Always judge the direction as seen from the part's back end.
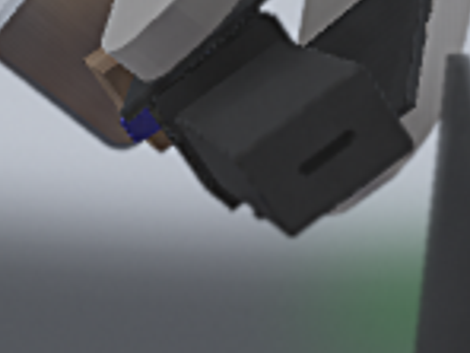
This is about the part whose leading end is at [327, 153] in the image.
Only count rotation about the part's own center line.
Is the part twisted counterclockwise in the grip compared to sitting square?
yes
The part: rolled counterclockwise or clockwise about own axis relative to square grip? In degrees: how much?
17° counterclockwise
